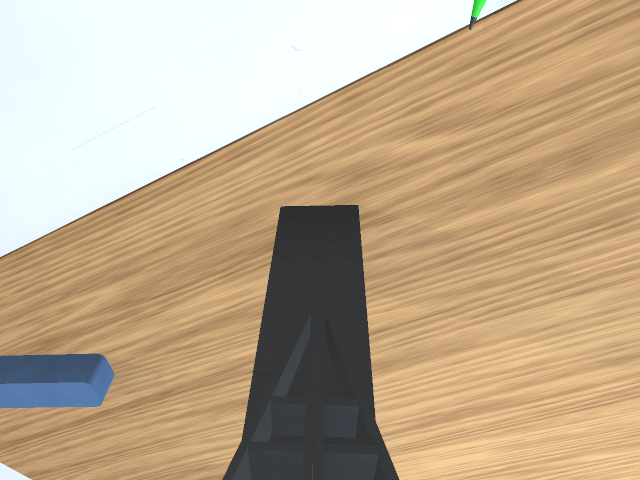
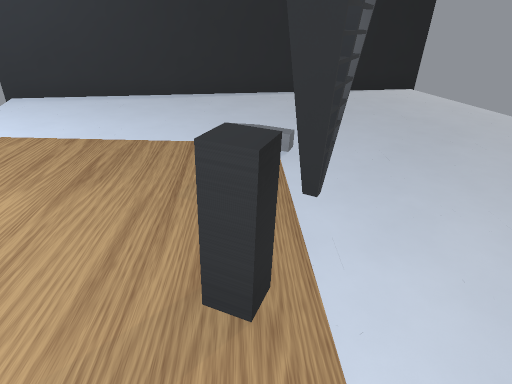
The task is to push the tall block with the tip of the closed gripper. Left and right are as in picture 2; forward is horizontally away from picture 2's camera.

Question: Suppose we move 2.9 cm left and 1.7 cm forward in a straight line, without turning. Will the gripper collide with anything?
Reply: Yes
